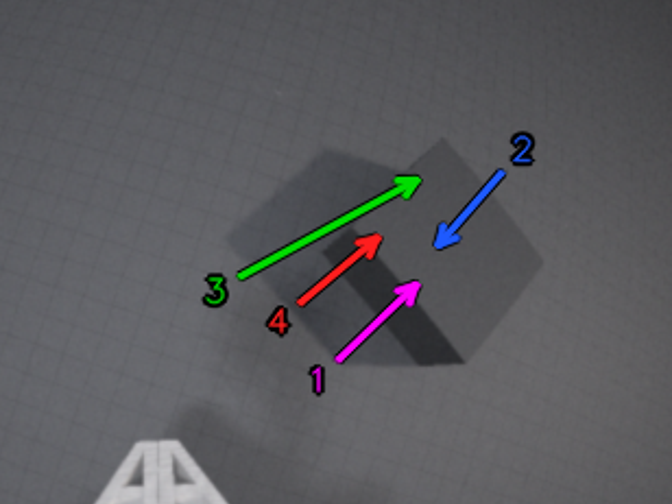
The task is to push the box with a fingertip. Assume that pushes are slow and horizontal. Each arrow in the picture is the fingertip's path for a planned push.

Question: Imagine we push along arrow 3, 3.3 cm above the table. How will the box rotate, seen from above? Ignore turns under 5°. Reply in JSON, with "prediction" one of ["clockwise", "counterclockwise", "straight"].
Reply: {"prediction": "clockwise"}
